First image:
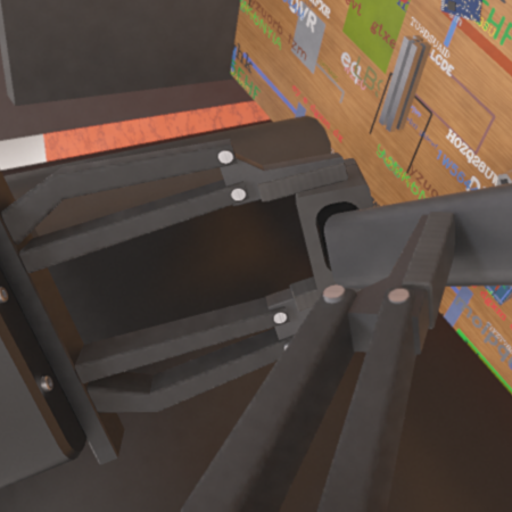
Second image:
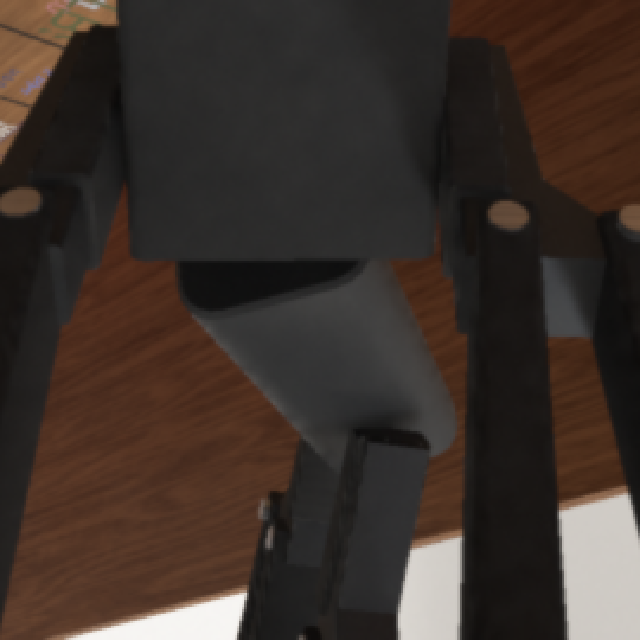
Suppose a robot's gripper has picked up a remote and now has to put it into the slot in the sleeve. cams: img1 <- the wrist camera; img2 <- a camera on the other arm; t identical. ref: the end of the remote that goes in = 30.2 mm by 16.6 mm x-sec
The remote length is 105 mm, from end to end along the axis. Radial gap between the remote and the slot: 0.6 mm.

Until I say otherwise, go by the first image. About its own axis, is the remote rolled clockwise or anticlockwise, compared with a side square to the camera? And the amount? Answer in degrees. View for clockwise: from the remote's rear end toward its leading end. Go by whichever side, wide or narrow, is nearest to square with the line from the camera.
anticlockwise, 8°

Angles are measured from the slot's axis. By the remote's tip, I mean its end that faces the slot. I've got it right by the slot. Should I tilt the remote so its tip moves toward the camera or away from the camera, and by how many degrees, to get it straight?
Tip toward the camera, 15°

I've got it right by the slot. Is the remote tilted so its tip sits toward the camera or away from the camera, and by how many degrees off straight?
Tip away from the camera, 15°

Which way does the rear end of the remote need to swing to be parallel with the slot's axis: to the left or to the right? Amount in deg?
left, 30°

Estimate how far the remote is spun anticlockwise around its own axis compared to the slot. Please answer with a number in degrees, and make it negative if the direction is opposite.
-6

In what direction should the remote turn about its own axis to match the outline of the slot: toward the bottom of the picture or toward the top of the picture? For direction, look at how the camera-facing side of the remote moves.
down

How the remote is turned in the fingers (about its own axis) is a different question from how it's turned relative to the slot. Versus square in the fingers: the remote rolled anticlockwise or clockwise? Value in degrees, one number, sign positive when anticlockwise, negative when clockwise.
+21

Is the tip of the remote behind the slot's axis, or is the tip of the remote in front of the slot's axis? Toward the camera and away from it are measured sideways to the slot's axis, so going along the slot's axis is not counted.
behind

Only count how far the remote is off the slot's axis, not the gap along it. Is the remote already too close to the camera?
No

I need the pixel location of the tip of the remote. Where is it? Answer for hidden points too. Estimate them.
(346, 250)

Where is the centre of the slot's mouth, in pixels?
(343, 238)

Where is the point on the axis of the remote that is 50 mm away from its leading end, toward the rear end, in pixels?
(425, 242)

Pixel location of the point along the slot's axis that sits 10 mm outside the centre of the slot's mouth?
(345, 246)

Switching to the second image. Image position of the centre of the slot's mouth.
(286, 200)

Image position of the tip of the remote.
(271, 248)

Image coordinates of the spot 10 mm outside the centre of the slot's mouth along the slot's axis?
(285, 256)

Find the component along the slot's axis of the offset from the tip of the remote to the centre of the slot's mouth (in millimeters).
8.6 mm

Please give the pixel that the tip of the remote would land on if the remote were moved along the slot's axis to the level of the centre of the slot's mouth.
(271, 199)

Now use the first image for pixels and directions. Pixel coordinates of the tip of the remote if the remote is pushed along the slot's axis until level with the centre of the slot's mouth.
(344, 243)

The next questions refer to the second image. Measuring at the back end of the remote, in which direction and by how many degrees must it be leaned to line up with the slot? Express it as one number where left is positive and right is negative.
+14°

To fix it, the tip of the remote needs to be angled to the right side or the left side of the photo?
It needs to be angled to the right side.

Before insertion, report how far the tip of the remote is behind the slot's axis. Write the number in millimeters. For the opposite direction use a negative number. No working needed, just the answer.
+0.2

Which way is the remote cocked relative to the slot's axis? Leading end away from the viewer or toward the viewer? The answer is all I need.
toward
